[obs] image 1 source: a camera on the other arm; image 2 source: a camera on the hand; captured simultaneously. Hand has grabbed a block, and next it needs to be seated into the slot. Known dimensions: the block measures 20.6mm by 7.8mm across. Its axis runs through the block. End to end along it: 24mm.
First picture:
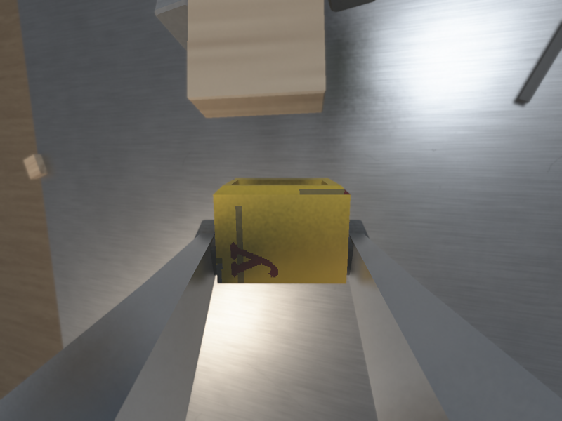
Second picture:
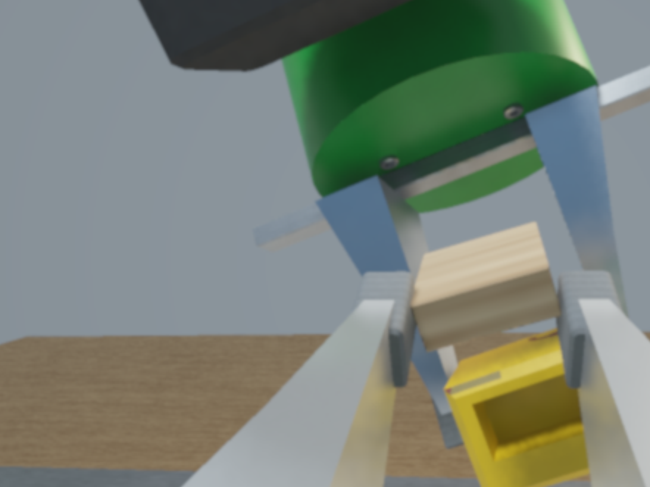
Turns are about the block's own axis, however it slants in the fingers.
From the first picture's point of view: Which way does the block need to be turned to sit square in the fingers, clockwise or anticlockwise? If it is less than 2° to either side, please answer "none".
anticlockwise
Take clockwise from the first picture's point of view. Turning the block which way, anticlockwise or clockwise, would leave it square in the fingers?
anticlockwise
